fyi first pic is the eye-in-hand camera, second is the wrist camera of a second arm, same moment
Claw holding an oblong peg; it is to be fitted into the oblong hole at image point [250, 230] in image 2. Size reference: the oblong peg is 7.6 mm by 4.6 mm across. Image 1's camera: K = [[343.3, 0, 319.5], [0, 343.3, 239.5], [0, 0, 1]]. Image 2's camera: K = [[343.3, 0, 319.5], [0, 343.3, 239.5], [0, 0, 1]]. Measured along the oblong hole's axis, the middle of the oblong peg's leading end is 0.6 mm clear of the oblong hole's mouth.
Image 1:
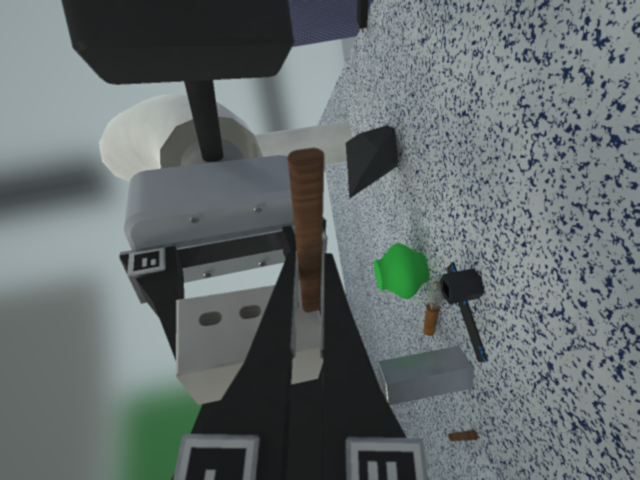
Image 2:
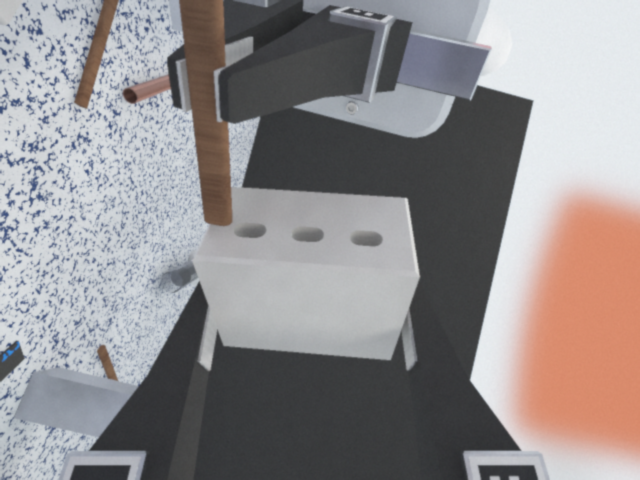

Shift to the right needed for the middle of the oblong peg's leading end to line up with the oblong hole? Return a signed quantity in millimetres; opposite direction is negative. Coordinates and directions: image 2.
7

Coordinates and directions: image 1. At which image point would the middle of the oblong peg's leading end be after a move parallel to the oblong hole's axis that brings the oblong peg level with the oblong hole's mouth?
(311, 307)

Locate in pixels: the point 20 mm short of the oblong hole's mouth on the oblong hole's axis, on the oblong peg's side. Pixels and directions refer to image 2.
(238, 164)

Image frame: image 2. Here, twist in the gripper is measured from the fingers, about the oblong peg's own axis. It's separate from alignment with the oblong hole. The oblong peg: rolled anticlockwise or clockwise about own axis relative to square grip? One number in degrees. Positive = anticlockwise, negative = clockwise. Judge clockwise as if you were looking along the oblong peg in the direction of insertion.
12

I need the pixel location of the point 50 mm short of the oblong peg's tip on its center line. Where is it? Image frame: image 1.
(309, 240)

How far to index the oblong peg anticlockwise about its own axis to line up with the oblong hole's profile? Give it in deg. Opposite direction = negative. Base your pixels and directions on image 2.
2

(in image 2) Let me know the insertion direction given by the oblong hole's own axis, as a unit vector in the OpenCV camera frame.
[-0.02, 0.71, 0.71]

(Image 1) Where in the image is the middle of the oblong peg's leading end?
(311, 306)

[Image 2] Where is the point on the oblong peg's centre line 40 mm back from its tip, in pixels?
(205, 57)

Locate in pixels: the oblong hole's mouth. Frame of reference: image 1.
(288, 305)

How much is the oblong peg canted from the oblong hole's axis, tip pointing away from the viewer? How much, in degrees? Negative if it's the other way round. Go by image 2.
-1

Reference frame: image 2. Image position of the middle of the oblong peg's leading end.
(218, 219)

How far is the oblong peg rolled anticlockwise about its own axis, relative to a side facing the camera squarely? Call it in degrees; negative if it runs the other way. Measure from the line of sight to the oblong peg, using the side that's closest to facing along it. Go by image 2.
-21

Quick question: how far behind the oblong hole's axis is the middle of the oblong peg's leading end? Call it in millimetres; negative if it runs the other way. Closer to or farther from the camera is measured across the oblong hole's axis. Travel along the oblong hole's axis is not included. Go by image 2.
6

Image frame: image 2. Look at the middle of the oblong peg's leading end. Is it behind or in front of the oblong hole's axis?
Behind

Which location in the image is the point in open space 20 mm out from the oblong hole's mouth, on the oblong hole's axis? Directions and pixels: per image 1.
(289, 279)

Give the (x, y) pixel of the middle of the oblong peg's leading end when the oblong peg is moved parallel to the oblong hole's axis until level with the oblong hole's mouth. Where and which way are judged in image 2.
(218, 221)
